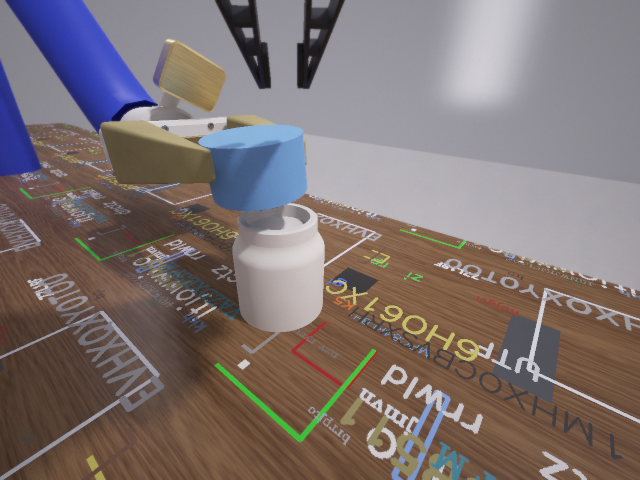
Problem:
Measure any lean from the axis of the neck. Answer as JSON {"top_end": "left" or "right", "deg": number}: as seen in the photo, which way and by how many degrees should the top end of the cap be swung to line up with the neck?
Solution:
{"top_end": "right", "deg": 5}

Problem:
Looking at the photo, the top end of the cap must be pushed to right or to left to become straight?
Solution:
right

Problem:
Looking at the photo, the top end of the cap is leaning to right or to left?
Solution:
left

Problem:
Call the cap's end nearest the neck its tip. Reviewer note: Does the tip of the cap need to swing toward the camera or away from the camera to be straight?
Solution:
The tip needs to swing 3° toward the camera.

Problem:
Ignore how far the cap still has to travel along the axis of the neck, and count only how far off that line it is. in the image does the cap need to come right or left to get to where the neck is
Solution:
right
